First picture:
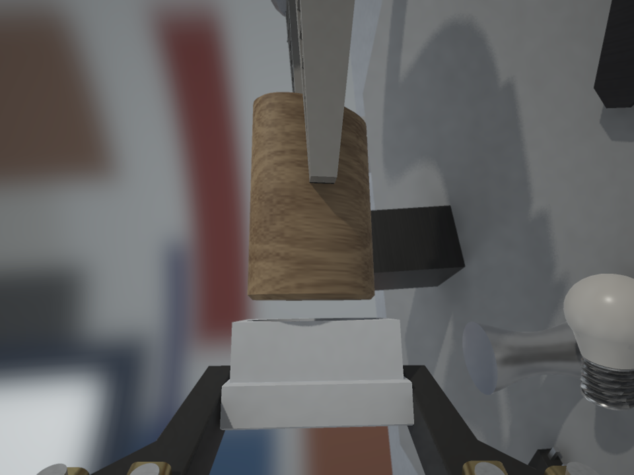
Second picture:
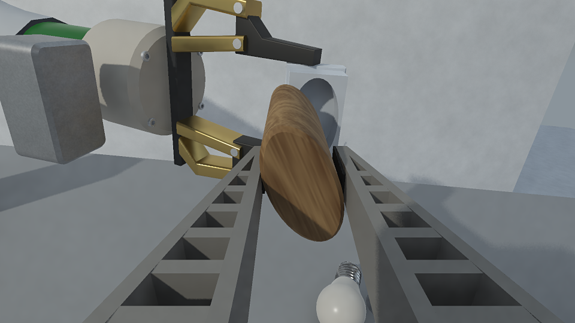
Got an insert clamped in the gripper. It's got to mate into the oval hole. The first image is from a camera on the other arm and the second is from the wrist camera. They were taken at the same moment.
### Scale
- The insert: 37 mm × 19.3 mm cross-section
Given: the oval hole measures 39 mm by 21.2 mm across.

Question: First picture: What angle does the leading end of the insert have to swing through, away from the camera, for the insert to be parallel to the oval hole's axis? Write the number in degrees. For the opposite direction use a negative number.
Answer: 0
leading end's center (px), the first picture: (315, 299)
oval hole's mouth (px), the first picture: (315, 319)
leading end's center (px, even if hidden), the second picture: (297, 125)
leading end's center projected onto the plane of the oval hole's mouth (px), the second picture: (296, 121)
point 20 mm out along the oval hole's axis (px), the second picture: (317, 138)
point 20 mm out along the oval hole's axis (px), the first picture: (314, 250)
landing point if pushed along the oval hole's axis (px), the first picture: (315, 320)
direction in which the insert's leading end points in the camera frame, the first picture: [0.01, 0.98, -0.21]

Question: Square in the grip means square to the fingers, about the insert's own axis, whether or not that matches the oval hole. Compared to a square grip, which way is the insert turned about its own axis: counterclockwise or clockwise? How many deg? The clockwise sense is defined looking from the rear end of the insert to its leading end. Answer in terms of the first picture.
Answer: counterclockwise, 22 degrees
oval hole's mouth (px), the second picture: (313, 123)

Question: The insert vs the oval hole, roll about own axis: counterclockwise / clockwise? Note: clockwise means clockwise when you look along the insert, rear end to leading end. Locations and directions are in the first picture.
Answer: counterclockwise

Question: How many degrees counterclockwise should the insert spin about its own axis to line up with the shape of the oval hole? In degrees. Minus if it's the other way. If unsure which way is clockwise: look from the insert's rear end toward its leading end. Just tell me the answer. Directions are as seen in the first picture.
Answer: -27
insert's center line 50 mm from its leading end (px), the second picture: (302, 181)

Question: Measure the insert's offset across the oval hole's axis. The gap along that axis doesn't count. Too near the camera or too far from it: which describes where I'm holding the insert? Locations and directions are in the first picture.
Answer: Too near the camera.

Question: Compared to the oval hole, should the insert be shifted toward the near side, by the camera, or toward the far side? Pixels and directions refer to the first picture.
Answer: Toward the far side, 7.4 mm.
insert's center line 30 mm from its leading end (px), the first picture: (314, 193)
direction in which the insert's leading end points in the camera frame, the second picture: [0.00, -0.42, 0.91]
